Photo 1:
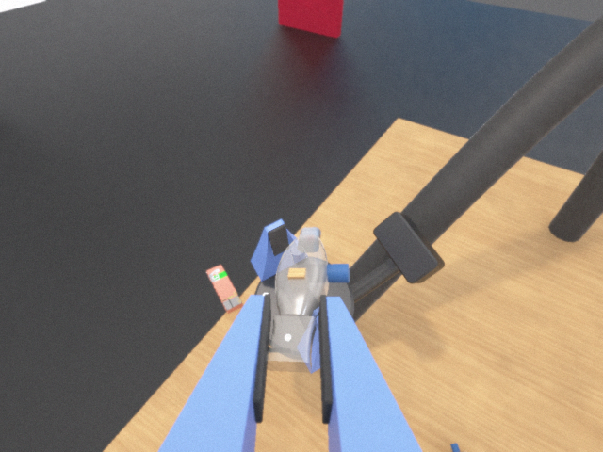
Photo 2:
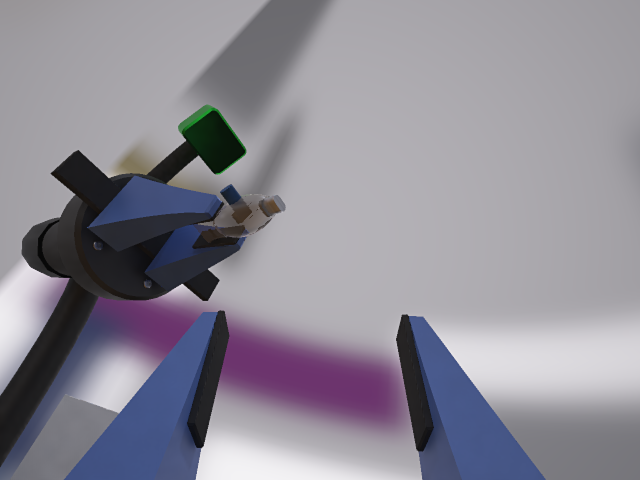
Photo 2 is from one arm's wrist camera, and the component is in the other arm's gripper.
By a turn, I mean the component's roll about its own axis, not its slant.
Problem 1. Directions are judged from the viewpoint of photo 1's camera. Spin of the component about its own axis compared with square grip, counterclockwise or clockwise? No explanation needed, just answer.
Counterclockwise

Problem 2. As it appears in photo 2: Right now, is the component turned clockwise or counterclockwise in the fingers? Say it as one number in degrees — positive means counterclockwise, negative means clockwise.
-11

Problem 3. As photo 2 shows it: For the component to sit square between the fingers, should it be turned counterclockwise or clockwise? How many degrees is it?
11 degrees counterclockwise

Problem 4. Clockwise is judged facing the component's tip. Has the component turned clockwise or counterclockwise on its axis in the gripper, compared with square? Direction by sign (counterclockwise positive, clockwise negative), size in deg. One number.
-11

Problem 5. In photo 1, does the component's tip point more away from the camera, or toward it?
Away
